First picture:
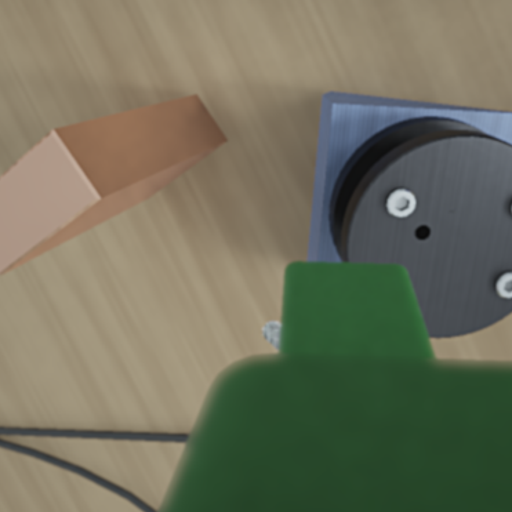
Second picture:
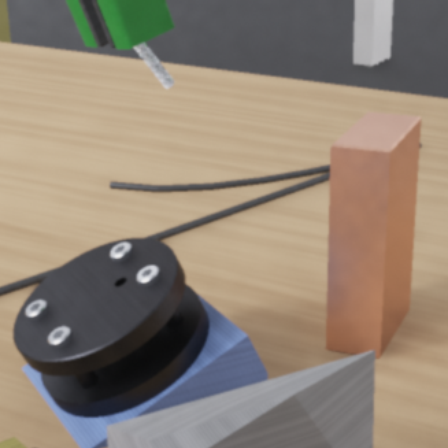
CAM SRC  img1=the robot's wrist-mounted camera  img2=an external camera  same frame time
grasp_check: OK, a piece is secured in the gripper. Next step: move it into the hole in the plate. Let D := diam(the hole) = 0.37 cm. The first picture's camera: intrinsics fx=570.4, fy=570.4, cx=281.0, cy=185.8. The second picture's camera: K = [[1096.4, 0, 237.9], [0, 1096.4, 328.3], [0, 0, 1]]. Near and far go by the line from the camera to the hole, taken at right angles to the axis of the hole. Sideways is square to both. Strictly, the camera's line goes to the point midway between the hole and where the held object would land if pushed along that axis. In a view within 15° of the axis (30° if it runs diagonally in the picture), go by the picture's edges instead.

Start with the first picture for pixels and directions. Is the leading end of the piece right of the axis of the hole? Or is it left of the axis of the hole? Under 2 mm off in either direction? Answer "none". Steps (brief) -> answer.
Leading end at x=271, y=330, hole at x=422, y=232
Gap along the axis ≈ 39.2 mm
Pushed straight in, it lands at x=255, y=230
Its miss has a component of 146.5 px left
Scale that way ≈ 4.64 px/mm
Offset = 146.5 / 4.64 = 31.6 mm
So: Left
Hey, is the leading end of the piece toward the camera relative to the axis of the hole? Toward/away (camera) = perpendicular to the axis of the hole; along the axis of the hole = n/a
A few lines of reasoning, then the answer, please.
The first picture: leading end at x=271, y=330, hole at x=422, y=232
The second picture: leading end at x=169, y=83, hole at x=120, y=282
Let g be the gap along the axis, d the offset away from the first picture's camera, and s the offset to the right in the first picture
s ≈ -31.6 mm
In the first picture it looks -3.2 mm out along the axis: 0.5 g + 0.84 d + 0.21 s = -3.2
In the second picture it looks 36.9 mm out along the axis: 0.87 g + 0.38 d - 0.32 s = 36.9
Solving: g = 39.2 mm, d = -19.2 mm
So: Yes
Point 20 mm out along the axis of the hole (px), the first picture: x=459, y=273
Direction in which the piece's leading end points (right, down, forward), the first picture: [-0.35, -0.05, 0.94]
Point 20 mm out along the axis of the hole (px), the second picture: x=85, y=224
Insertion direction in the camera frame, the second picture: [0.38, 0.72, 0.58]
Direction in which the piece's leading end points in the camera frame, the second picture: [0.43, 0.45, 0.78]
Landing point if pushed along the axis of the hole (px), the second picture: x=229, y=205
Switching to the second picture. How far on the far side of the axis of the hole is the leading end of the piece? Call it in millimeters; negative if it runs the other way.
8.4
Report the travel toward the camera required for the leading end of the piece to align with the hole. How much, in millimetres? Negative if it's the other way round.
8.4
